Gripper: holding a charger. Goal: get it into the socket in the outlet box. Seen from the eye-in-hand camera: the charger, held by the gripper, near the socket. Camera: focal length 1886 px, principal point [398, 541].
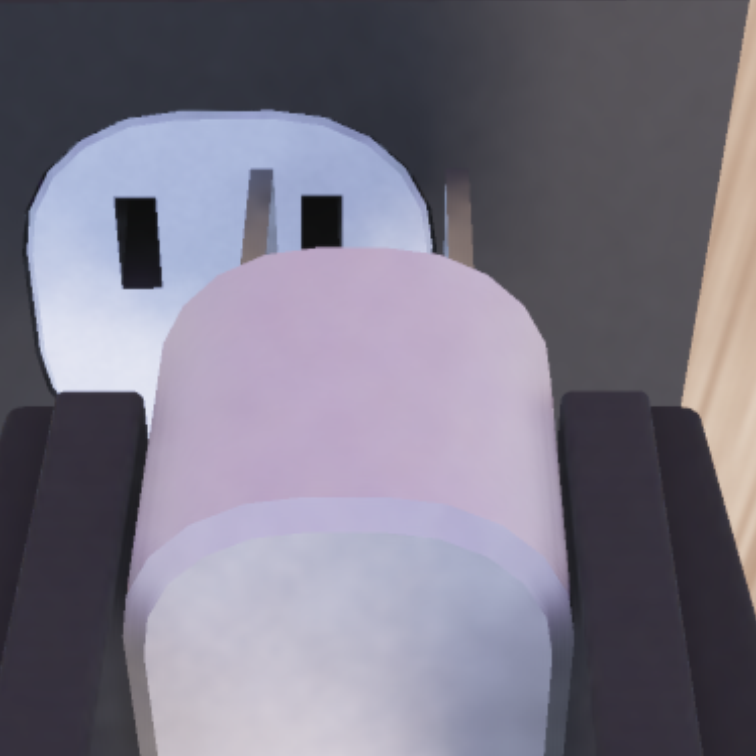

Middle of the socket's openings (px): [233, 302]
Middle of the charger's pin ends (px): [361, 269]
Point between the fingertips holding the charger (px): [355, 537]
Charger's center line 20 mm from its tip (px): [356, 463]
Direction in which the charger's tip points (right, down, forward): [0.00, -0.69, 0.72]
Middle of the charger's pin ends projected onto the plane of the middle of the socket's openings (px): [358, 236]
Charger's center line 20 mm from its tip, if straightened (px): [376, 464]
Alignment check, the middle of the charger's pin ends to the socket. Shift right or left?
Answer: Left
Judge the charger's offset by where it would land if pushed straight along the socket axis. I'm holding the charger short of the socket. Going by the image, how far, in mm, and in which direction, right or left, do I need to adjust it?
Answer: 9.0 mm, left
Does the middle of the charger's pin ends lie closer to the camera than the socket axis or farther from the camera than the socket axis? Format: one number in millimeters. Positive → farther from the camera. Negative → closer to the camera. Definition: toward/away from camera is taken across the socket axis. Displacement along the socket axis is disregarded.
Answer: -5.3
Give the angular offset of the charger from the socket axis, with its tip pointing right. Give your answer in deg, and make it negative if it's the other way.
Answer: 3
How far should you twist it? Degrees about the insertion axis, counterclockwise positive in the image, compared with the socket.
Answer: -2
